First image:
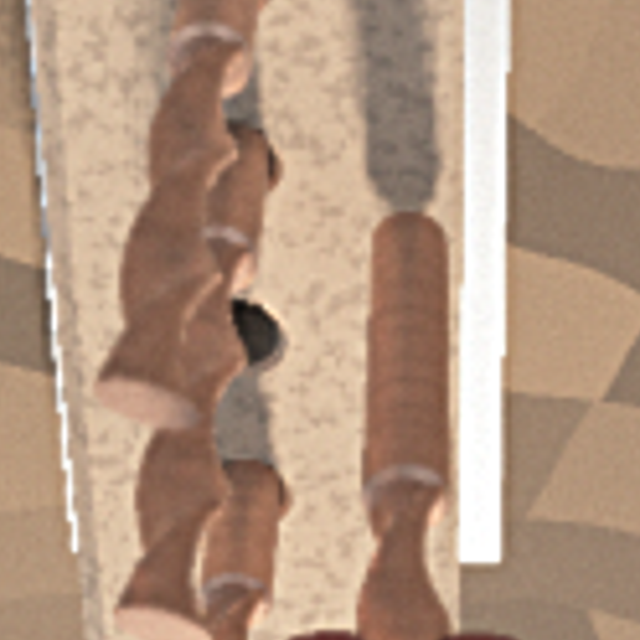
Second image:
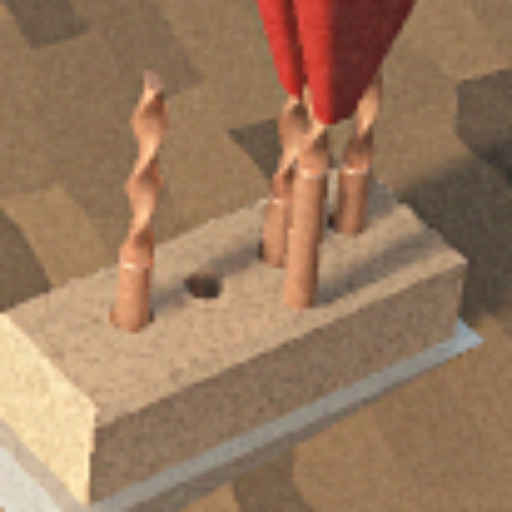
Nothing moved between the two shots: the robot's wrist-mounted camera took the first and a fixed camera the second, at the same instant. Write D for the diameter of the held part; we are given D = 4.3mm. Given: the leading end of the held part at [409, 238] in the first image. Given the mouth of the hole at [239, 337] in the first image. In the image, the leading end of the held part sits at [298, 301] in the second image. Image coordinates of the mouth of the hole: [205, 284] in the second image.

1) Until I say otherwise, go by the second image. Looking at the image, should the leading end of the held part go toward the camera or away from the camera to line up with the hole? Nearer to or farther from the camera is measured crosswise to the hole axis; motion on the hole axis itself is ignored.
Away
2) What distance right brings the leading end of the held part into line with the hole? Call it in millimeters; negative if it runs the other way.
-12
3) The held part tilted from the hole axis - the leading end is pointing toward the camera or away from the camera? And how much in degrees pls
Away, 0.7°
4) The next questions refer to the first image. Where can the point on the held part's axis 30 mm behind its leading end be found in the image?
[404, 587]
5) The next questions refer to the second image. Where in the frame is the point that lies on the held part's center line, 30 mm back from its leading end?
[317, 127]
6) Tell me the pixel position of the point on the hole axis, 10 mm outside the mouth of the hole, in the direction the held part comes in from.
[211, 228]
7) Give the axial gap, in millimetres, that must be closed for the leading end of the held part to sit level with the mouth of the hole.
1 mm
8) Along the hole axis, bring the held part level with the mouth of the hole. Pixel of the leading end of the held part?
[298, 307]
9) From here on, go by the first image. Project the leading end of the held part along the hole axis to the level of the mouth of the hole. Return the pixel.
[409, 228]
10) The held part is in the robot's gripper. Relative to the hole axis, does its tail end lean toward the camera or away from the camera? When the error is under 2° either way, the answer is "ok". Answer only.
ok
